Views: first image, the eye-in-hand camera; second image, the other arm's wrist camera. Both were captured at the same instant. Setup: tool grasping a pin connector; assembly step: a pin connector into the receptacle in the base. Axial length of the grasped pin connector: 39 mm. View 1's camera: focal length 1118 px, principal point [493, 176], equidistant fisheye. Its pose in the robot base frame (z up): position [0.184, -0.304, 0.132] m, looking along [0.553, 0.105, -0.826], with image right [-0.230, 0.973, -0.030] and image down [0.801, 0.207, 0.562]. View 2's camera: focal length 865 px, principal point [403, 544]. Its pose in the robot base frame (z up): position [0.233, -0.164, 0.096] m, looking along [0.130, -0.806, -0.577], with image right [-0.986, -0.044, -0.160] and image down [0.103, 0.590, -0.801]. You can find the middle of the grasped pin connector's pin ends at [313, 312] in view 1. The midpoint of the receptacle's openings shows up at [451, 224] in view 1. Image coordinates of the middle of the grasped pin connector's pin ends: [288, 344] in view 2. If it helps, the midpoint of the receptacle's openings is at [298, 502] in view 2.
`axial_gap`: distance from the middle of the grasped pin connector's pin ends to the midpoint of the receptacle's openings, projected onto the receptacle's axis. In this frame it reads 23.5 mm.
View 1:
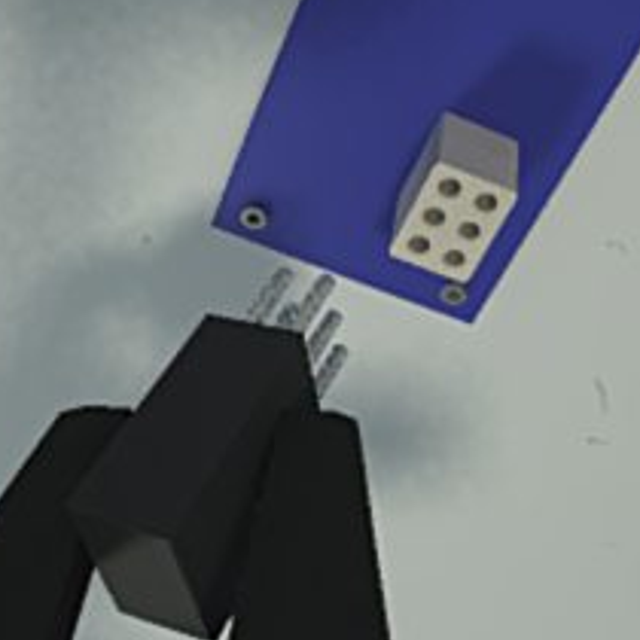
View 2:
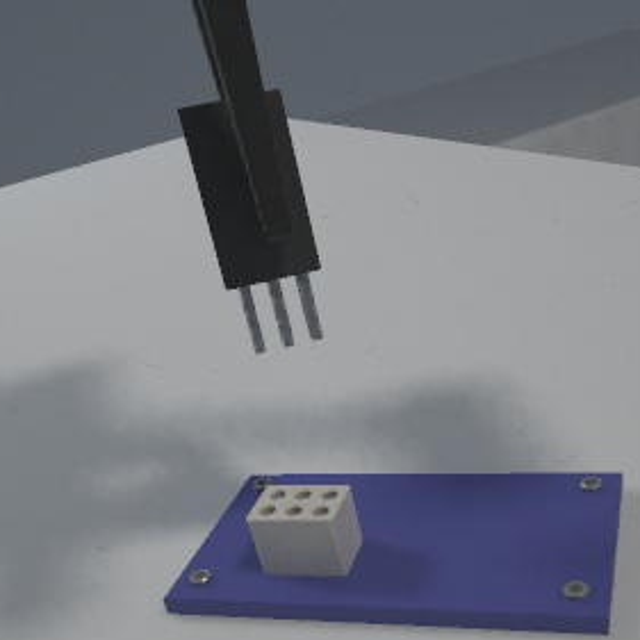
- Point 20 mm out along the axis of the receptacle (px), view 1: [441, 328]
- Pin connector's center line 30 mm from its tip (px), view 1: [185, 509]
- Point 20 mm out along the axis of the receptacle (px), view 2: [270, 401]
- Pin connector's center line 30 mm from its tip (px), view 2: [243, 163]
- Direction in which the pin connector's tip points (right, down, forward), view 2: [0.20, 0.92, 0.34]
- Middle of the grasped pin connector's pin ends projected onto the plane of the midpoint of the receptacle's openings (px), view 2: [317, 459]
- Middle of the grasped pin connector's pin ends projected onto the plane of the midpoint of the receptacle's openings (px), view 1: [342, 192]
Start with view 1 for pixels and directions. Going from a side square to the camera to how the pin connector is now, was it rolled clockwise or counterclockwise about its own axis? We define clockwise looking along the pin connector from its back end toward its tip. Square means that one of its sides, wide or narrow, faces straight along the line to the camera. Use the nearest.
Counterclockwise
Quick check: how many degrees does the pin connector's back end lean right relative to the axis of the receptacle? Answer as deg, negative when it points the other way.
-15
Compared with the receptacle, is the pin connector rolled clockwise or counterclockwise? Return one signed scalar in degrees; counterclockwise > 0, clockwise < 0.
29
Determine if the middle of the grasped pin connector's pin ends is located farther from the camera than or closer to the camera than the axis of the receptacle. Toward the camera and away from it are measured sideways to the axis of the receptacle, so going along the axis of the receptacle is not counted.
Closer
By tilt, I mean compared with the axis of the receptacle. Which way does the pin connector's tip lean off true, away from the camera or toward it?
Toward
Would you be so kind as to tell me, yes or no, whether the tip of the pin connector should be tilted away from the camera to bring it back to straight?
Yes
